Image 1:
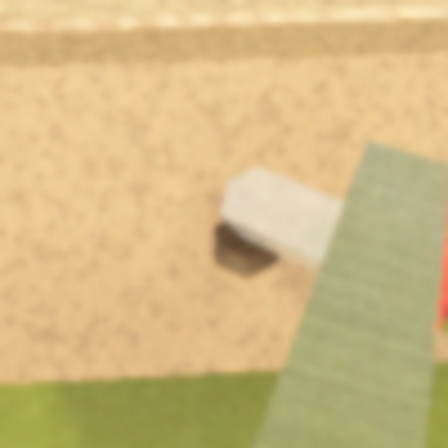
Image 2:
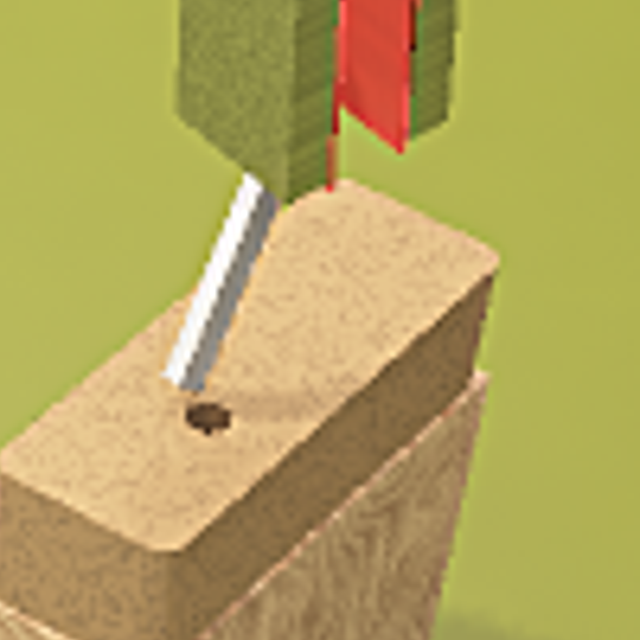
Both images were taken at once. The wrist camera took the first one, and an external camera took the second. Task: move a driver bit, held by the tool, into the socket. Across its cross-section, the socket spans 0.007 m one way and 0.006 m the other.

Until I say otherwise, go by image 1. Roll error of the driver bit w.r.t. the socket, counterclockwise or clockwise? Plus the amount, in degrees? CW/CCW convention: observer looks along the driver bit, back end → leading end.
Clockwise, 18 degrees
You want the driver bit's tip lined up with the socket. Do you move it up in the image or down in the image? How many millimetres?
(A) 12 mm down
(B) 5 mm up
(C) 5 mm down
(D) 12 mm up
C
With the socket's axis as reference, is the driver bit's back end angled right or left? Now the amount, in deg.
Right, 27 degrees
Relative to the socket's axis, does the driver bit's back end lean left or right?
Right
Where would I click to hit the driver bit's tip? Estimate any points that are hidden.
[249, 200]
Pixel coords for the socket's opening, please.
[246, 244]
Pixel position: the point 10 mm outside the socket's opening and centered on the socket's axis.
[248, 273]
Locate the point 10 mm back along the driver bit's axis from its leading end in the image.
[304, 225]
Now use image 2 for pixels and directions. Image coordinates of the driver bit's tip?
[183, 385]
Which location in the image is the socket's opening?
[209, 417]
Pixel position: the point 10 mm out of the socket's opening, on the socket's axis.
[219, 356]
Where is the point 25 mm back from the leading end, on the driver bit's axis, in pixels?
[257, 206]
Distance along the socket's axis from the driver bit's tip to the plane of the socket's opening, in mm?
3 mm
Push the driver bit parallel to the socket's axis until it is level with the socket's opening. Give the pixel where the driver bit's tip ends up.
[181, 401]
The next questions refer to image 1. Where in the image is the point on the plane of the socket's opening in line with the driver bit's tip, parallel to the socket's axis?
[248, 193]
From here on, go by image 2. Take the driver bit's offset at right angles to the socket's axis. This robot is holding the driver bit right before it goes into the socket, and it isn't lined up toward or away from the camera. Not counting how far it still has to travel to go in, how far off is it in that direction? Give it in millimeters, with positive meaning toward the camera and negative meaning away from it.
-2 mm
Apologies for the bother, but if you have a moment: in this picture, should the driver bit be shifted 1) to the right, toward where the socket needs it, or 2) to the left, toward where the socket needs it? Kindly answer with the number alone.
1
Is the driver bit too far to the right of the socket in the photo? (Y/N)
N
